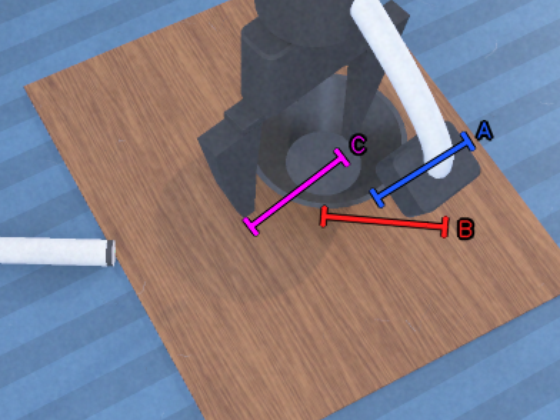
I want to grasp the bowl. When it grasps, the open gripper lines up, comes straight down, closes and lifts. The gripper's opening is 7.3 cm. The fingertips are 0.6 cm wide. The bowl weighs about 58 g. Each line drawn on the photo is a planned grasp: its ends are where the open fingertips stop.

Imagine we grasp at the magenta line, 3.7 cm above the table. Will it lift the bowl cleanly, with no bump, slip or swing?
No.
